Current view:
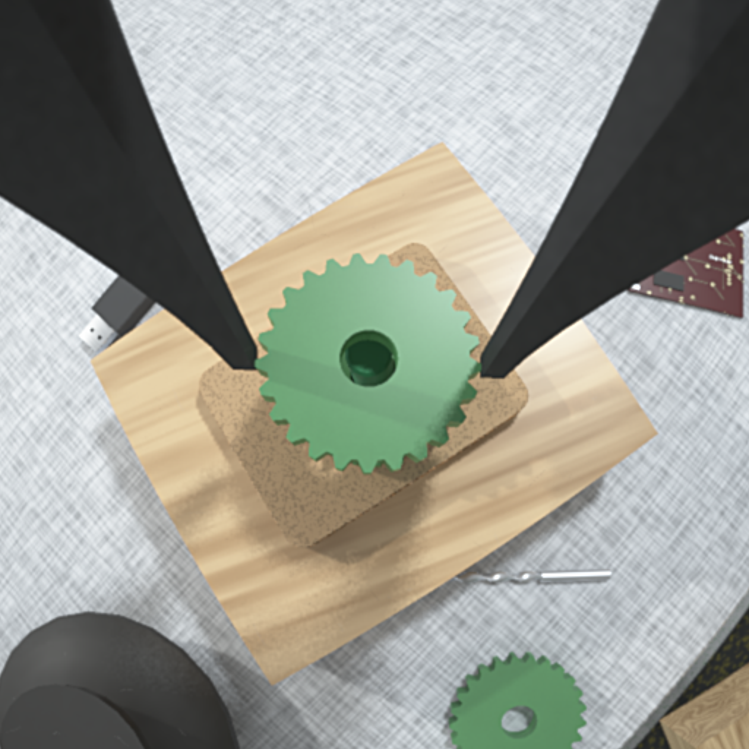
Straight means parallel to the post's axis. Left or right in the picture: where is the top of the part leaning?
Right

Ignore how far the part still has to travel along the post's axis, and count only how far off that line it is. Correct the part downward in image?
No
